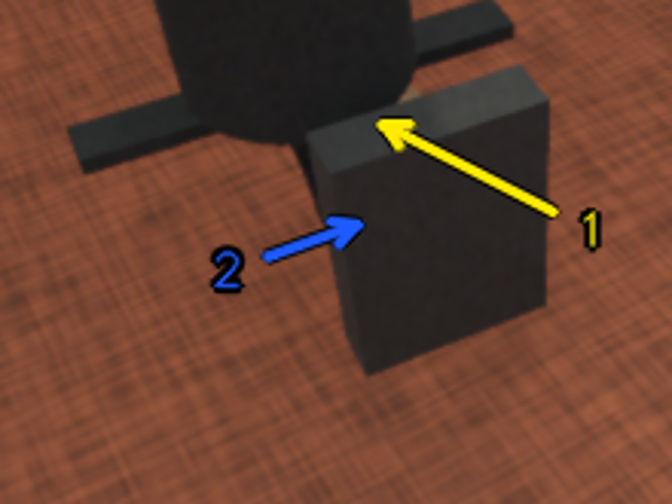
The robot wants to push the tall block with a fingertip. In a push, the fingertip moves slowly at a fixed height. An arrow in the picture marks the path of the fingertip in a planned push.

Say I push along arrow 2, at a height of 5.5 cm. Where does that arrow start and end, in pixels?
From (267, 256) to (358, 224)

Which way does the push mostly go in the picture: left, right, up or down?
right

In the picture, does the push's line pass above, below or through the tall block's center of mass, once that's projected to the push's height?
Through it

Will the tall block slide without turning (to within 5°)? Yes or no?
Yes
